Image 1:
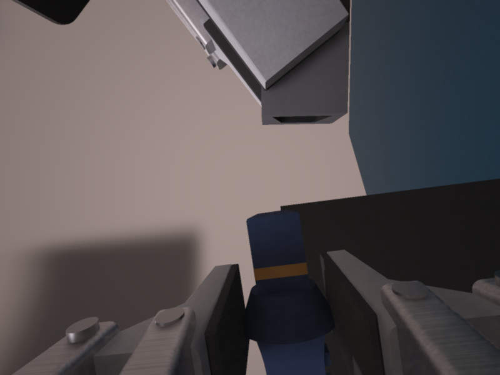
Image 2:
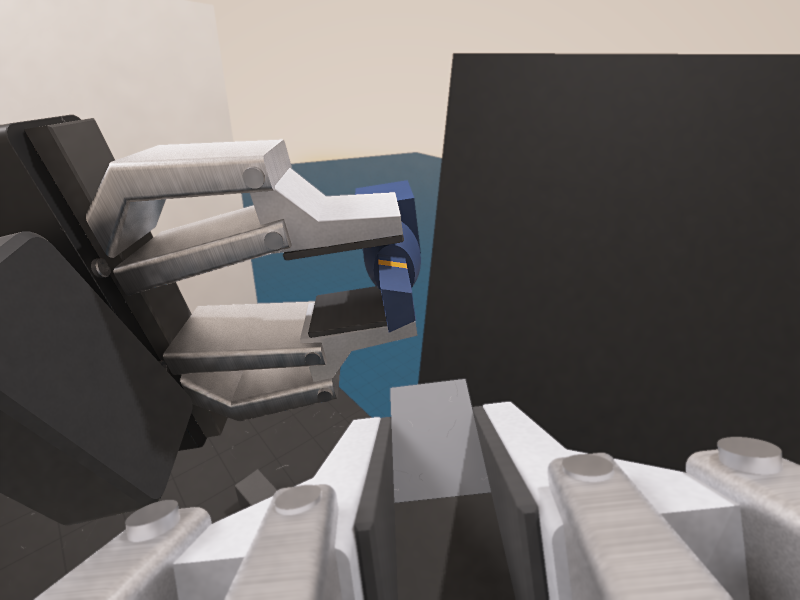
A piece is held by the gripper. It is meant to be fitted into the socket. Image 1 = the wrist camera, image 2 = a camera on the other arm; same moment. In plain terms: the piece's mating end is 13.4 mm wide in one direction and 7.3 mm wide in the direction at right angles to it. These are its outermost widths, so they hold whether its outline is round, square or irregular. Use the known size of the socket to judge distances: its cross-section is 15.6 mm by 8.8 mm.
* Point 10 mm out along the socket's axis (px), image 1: (299, 156)
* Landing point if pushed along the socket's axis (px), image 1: (271, 116)

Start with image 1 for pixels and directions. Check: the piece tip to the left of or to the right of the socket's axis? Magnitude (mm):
Left, 7 mm
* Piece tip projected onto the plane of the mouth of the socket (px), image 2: (405, 394)
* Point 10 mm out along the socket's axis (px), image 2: (426, 377)

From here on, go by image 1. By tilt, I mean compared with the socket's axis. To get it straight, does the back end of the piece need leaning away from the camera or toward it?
Away from the camera
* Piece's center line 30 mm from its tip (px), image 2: (392, 258)
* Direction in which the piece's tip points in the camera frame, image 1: [-0.15, -0.99, -0.03]
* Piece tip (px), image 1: (271, 213)

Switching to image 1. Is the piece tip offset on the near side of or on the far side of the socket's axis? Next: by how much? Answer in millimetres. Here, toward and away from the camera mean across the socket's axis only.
Near side, 5 mm
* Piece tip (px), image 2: (399, 309)
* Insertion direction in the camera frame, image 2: [0.05, 0.63, -0.78]

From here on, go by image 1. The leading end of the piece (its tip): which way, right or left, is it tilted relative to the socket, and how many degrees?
Left, 8°

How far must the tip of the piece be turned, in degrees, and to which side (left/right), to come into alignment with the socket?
8 degrees, right
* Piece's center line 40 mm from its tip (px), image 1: (293, 358)
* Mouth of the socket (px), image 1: (300, 119)
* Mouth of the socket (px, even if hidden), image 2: (431, 415)
